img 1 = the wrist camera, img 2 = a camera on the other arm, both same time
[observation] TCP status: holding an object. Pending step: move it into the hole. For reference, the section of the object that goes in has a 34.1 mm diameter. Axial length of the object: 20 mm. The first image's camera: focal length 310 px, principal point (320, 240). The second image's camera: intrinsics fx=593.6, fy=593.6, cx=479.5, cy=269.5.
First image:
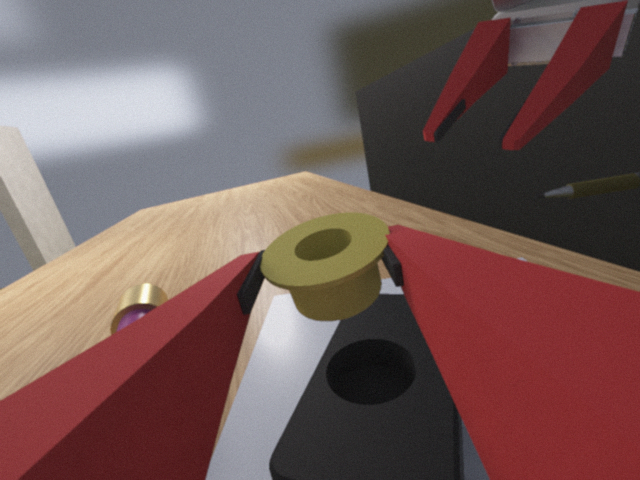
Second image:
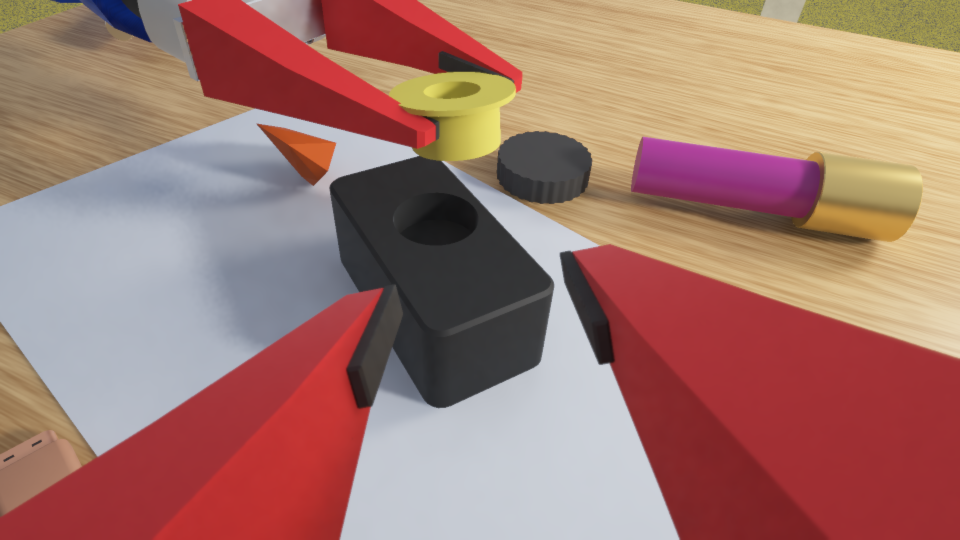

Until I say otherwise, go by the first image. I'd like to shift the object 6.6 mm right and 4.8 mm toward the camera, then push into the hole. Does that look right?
No. Swing the object's upper end 4.3° right and 9.7° away from the camera, pivoting on its lower end. Then make that move, and slide it straight in.
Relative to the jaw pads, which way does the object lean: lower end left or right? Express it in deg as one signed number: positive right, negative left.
4.2
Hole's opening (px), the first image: (369, 367)
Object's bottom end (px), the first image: (336, 288)
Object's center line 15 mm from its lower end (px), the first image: (326, 256)
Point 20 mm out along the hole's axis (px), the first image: (361, 325)
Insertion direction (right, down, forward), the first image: [0.20, 0.93, 0.31]
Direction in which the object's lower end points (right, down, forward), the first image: [0.27, 0.85, 0.46]
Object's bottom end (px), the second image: (456, 143)
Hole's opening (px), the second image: (436, 217)
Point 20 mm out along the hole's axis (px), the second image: (435, 177)
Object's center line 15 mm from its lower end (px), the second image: (453, 104)
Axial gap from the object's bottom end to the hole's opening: 34.7 mm
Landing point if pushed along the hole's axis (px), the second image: (454, 215)
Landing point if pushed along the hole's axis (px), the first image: (352, 362)
